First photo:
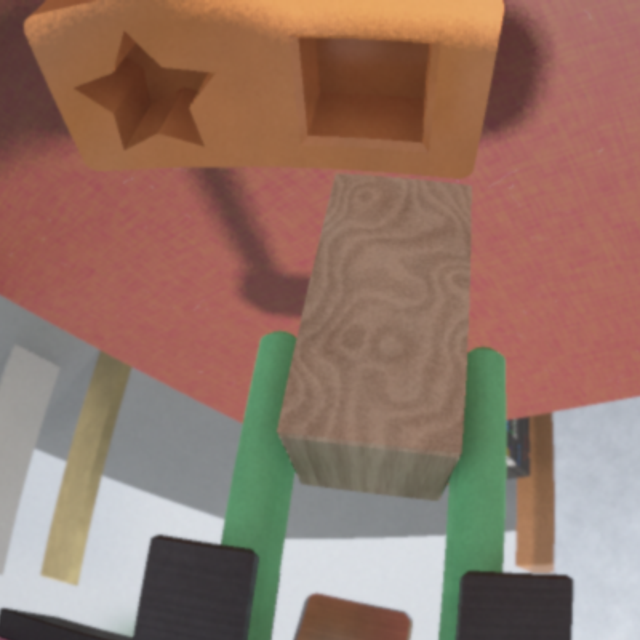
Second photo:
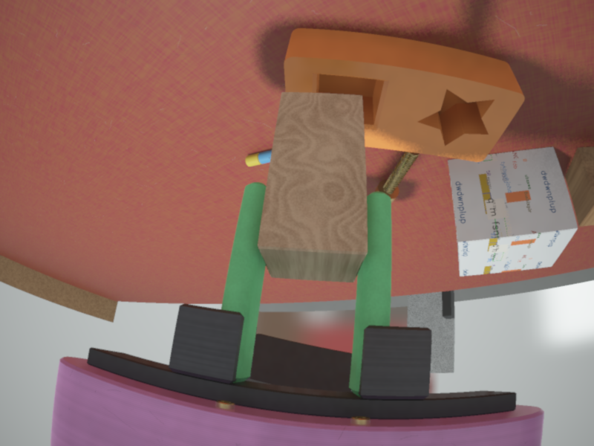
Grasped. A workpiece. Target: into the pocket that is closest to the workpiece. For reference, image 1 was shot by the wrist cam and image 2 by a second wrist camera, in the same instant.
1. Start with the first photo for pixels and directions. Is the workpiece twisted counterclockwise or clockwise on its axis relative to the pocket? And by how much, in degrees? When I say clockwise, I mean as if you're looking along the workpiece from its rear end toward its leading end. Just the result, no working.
Counterclockwise, 1 deg
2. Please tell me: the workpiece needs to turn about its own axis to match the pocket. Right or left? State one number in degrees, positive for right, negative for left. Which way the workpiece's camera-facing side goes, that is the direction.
+1
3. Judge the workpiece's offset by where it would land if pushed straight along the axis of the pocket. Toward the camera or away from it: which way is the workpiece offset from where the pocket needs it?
Away
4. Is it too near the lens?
No
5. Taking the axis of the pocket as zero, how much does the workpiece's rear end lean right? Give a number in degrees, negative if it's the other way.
-2
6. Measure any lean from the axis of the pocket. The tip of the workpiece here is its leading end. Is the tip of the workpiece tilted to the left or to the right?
The tip is tilted to the right.
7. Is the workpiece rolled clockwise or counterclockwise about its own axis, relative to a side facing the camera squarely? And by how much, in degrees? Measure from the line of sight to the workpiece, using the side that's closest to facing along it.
Counterclockwise, 3 deg
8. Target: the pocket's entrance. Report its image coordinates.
x=364, y=95
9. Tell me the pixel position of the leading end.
x=401, y=222
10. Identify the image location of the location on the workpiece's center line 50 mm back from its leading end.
x=378, y=402
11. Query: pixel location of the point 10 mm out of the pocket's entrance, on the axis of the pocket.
x=360, y=116
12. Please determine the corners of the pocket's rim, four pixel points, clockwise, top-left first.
x=296, y=41, x=432, y=47, x=422, y=147, x=306, y=140
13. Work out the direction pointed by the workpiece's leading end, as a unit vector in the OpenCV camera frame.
[0.14, -0.90, 0.41]
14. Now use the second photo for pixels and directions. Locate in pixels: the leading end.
x=321, y=119
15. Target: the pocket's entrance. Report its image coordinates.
x=347, y=103
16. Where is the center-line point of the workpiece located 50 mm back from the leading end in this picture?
x=315, y=226
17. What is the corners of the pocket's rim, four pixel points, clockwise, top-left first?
x=316, y=76, x=384, y=83, x=373, y=127, x=315, y=121
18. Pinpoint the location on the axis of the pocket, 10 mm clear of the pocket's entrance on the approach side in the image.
x=347, y=116
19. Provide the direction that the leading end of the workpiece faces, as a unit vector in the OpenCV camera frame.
[0.08, -0.90, 0.43]
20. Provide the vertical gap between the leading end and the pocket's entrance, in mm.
30 mm
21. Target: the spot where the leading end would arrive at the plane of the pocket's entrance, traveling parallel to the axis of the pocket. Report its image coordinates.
x=325, y=75
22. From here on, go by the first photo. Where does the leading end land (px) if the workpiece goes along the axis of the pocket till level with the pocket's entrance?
x=407, y=147
